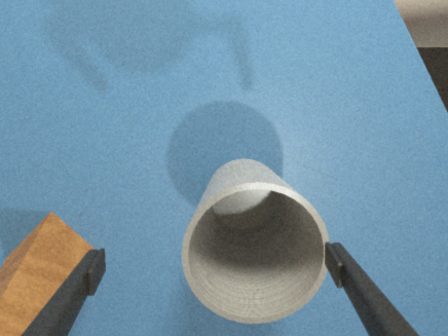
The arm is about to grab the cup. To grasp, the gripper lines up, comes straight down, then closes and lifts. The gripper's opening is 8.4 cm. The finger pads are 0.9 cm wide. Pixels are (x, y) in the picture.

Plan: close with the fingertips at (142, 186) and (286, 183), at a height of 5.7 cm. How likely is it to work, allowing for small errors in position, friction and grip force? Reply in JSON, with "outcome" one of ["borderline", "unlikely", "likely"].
{"outcome": "unlikely"}
